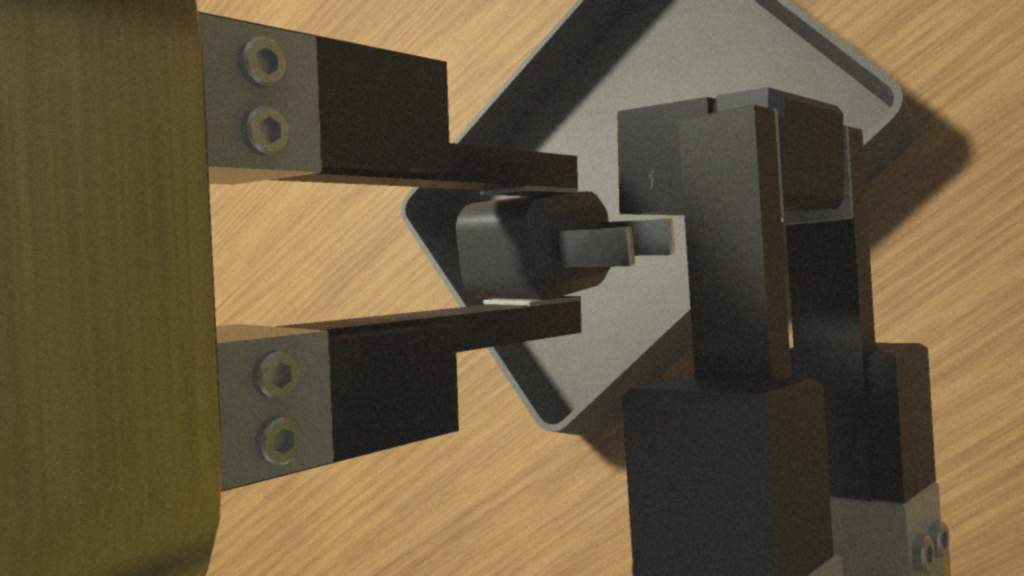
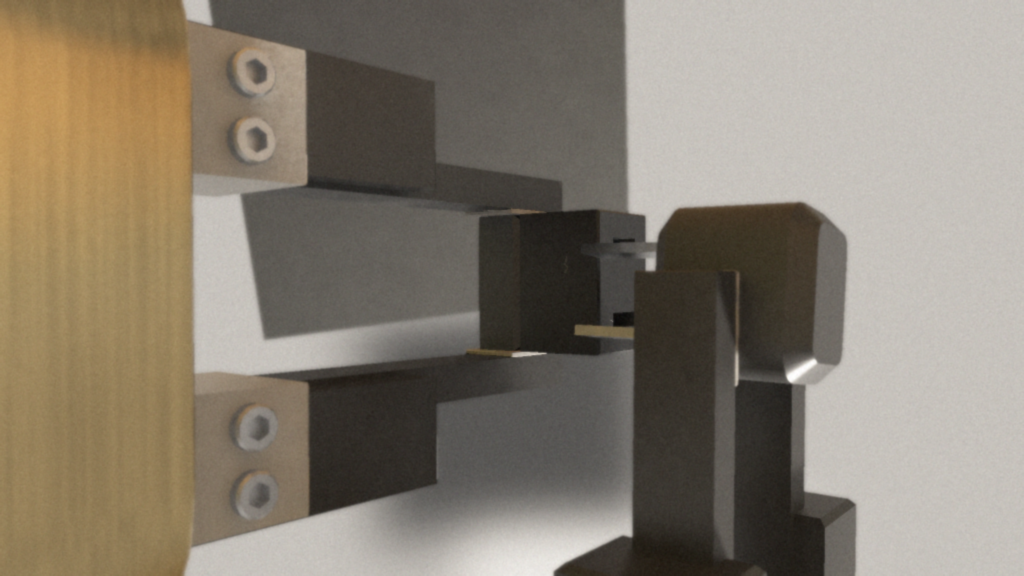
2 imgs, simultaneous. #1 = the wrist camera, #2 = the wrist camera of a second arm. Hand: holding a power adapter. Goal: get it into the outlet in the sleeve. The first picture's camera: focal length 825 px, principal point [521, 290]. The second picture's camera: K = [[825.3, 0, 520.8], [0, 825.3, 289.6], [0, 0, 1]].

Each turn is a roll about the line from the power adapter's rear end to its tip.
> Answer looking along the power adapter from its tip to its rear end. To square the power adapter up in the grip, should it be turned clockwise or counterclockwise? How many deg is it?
6.9° clockwise

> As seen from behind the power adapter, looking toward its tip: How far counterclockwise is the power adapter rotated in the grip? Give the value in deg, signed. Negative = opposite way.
-6.9

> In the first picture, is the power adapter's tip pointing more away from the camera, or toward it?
toward

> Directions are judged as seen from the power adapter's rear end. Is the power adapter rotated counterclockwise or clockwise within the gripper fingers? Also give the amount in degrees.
6.9° clockwise

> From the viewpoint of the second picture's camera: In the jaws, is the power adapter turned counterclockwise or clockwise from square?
clockwise
